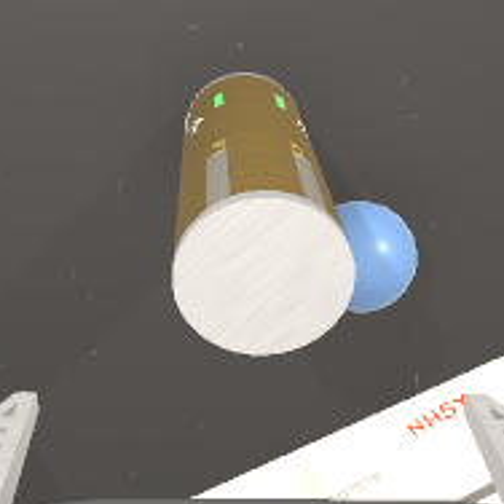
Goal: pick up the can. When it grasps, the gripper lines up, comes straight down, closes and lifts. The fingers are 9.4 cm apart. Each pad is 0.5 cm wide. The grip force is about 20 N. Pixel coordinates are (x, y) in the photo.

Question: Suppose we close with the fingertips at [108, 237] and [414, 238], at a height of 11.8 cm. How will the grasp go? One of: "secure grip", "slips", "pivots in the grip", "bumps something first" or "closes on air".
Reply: secure grip
